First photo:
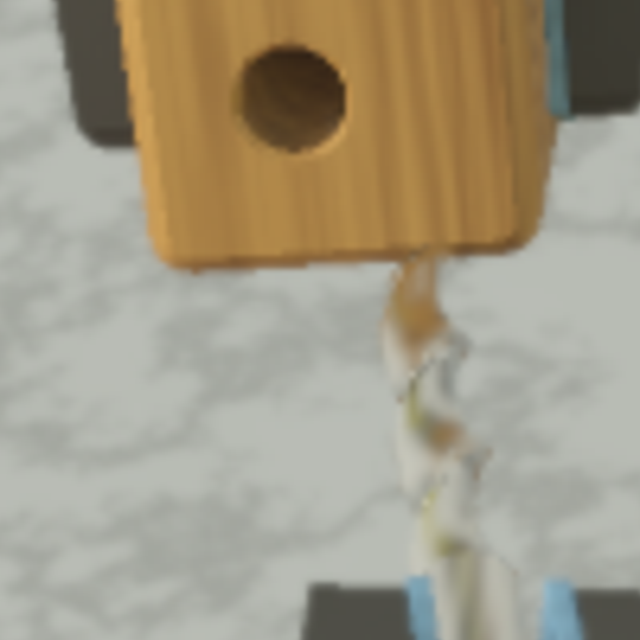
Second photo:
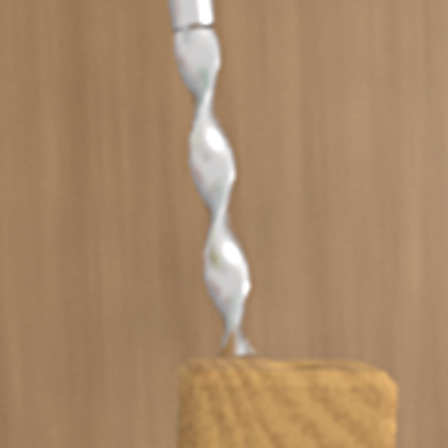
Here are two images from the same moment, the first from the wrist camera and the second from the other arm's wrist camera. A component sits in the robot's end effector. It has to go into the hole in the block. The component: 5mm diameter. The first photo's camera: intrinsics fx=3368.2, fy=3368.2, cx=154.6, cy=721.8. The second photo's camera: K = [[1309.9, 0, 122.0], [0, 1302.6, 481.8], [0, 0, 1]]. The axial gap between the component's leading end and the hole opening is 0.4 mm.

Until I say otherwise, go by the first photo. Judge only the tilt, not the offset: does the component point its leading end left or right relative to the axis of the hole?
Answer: left
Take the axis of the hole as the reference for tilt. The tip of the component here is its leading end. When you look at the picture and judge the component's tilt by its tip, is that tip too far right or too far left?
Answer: The tip is too far left.
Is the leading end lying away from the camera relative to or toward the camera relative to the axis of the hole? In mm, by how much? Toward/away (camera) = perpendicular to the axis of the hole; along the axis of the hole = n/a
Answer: away, 7.1 mm
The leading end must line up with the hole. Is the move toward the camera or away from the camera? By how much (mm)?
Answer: toward, 7.1 mm
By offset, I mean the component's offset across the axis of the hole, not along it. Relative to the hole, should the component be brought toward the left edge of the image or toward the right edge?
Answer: It should be brought toward the left edge.
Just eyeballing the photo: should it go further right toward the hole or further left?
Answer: It should go further left.
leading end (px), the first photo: (416, 272)
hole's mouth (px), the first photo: (291, 102)
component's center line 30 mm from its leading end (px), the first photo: (455, 526)
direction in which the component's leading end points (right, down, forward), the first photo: [0.00, -0.53, 0.85]
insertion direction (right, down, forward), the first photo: [0.16, -0.49, 0.86]
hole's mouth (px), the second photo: (299, 365)
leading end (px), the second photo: (236, 354)
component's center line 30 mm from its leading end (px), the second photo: (202, 92)
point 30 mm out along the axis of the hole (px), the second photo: (310, 78)
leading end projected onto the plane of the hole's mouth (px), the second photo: (236, 358)
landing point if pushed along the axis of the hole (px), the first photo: (417, 269)
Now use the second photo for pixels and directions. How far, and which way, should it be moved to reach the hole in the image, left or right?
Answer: 7.0 mm right
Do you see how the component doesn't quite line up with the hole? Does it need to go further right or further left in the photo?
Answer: It needs to go further right.
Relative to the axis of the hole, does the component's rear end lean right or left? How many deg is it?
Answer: left, 9.1°
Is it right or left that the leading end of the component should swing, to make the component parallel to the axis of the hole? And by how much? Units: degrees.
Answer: left, 9.1°
